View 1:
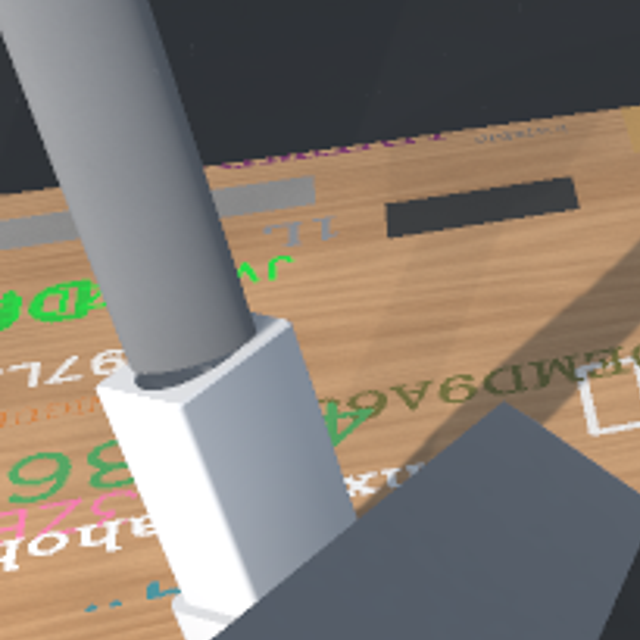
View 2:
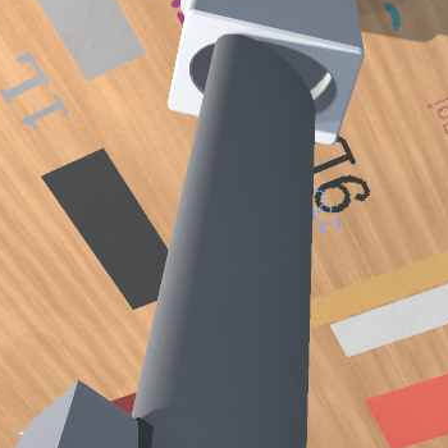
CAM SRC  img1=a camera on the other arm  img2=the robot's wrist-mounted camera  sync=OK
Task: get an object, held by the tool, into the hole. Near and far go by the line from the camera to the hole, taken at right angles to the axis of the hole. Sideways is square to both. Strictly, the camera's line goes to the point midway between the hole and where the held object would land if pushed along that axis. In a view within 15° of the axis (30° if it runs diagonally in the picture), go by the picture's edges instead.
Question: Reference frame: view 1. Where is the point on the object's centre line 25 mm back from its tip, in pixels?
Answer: [141, 199]
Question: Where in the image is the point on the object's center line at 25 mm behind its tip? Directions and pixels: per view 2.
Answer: [254, 179]
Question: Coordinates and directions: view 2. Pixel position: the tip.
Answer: [265, 81]
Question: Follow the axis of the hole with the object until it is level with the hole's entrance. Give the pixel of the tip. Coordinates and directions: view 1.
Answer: [195, 351]
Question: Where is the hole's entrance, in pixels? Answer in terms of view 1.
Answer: [195, 352]
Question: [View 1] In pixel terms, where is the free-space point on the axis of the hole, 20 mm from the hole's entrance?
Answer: [149, 231]
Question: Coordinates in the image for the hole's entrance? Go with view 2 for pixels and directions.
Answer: [263, 81]
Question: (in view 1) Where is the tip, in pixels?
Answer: [194, 349]
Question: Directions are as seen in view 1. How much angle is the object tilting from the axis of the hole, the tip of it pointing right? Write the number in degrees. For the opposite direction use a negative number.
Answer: -1
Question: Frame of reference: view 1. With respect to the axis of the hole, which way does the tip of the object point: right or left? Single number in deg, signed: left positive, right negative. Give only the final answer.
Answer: 1
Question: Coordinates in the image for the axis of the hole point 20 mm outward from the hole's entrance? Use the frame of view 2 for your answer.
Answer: [259, 150]
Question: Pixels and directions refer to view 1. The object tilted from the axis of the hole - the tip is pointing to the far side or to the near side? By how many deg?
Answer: 3 degrees to the far side
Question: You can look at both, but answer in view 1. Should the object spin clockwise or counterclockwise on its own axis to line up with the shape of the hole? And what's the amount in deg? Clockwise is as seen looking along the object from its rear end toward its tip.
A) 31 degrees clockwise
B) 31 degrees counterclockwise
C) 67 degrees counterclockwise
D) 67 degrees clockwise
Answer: B
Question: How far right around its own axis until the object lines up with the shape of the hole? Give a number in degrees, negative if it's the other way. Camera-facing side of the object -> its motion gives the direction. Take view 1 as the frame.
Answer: 31
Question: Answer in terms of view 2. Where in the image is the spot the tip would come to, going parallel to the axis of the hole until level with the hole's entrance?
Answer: [265, 80]
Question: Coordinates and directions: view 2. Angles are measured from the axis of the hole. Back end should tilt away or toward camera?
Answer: toward
